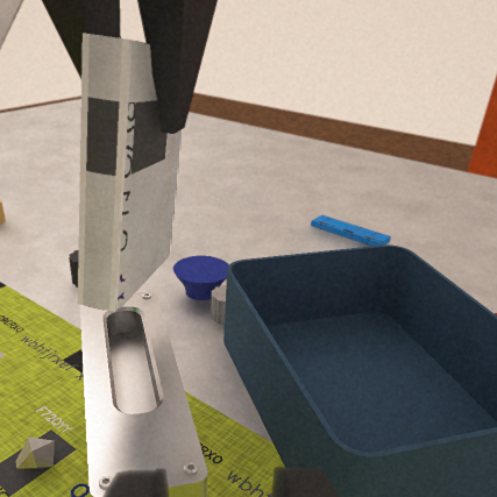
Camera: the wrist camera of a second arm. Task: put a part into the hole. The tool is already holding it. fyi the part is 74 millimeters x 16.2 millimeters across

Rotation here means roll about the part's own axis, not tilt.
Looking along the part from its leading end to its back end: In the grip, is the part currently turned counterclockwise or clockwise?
Clockwise
